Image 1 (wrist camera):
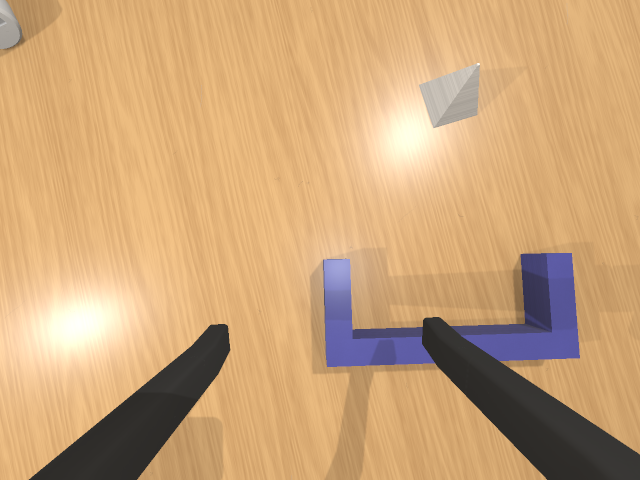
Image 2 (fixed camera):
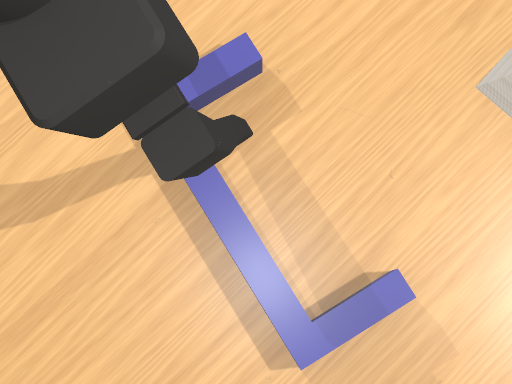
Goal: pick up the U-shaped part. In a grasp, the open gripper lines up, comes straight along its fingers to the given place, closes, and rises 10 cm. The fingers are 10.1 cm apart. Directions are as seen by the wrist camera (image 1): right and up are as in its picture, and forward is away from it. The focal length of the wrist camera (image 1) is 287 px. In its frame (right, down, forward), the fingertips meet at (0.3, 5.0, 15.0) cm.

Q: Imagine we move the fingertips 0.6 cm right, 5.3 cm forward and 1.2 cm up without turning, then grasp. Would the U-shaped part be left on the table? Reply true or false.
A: false

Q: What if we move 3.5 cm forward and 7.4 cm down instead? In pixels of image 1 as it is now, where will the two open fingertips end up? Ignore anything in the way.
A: (246, 434) and (403, 428)

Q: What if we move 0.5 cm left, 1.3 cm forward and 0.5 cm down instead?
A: (227, 338) and (404, 332)

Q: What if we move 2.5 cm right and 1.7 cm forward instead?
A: (282, 328) and (455, 322)

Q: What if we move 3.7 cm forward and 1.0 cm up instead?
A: (247, 303) and (402, 298)

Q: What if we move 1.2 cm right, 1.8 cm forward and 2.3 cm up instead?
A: (259, 288) and (431, 283)

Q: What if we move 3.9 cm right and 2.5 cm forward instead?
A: (306, 324) and (471, 318)

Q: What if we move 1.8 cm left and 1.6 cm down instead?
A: (194, 369) and (387, 362)
